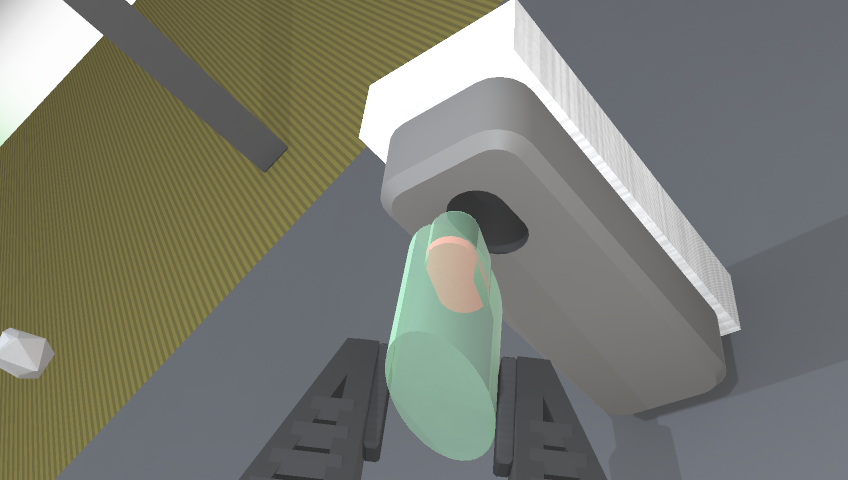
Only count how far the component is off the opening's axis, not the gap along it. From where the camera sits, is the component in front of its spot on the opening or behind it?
behind
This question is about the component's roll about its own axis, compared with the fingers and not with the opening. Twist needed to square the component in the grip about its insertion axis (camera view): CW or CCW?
CW
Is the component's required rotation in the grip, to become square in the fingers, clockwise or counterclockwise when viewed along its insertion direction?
Clockwise
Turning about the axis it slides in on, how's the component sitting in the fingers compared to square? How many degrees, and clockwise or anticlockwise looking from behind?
23 degrees anticlockwise
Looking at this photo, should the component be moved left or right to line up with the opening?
It should be moved right.
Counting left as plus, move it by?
-3.9 mm
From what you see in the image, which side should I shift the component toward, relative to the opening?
The right
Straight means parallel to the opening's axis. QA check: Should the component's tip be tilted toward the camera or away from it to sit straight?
The tip should be tilted 11° toward the camera.
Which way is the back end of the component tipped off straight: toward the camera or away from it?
The back end is tipped toward the camera.
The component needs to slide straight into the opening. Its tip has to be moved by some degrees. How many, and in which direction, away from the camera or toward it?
11 degrees, toward the camera.
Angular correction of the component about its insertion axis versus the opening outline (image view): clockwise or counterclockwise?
counterclockwise
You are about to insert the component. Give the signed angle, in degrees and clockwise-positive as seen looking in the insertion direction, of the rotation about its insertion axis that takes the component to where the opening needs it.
-18°
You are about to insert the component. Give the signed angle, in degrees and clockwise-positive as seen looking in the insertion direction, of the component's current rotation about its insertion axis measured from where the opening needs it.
+18°
